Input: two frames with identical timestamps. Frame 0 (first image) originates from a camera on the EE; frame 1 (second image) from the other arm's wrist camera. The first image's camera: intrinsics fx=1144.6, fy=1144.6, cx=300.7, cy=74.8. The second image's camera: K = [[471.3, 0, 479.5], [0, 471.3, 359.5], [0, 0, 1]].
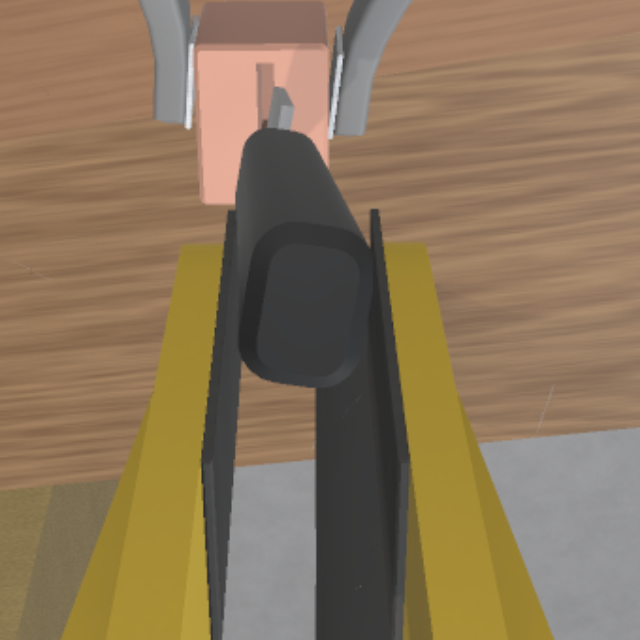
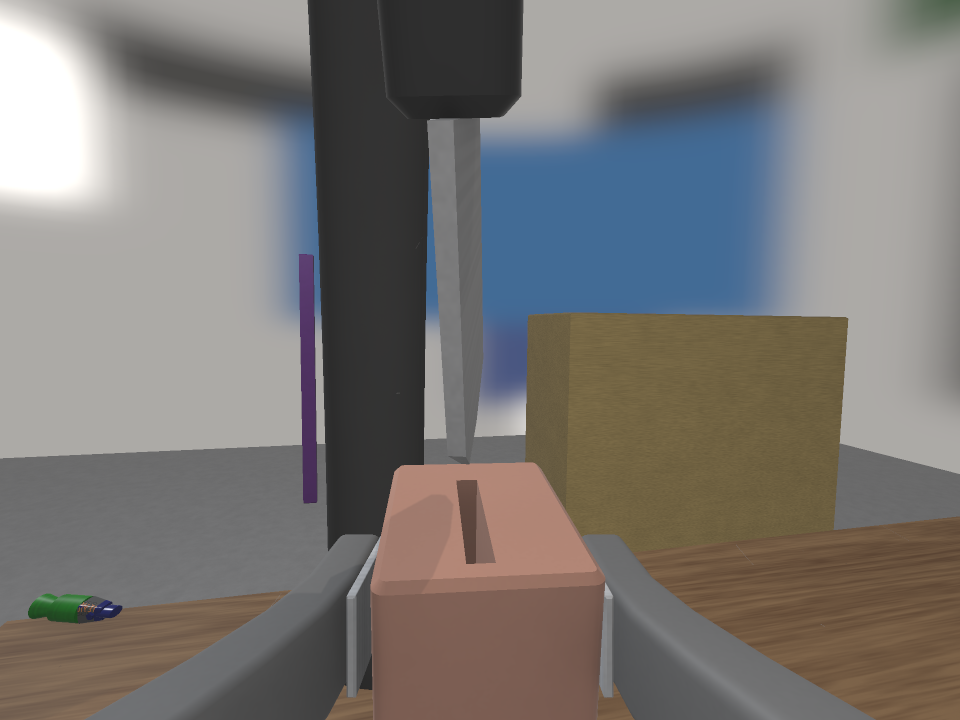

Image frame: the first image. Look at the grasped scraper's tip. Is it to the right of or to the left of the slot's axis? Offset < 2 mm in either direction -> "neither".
neither
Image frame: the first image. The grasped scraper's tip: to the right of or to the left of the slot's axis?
Right
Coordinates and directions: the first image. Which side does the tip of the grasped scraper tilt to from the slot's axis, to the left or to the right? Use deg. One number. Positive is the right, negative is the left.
-2
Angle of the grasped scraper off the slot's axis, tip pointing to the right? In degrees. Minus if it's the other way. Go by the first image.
-2
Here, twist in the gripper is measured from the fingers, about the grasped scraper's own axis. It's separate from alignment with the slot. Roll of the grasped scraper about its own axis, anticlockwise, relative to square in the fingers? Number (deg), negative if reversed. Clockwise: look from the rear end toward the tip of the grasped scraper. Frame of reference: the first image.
-10
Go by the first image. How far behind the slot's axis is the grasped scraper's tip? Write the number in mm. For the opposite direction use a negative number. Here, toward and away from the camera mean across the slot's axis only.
-0.3
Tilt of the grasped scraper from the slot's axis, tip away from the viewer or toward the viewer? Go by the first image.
Away
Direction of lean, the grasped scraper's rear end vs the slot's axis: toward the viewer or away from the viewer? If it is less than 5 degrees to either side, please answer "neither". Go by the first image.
Toward
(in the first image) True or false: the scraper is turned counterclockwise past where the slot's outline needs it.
False
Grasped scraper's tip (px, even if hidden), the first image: (267, 142)
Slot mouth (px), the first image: (266, 118)
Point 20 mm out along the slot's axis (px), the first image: (264, 158)
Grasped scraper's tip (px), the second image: (469, 441)
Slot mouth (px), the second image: (472, 514)
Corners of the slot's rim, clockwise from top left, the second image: (456, 480), (476, 479), (495, 562), (466, 564)
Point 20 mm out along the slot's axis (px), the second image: (474, 397)
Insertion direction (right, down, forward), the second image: [-0.01, 0.99, 0.15]
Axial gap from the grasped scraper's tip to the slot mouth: 12.8 mm
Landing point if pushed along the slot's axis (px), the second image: (468, 515)
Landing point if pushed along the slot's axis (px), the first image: (269, 117)
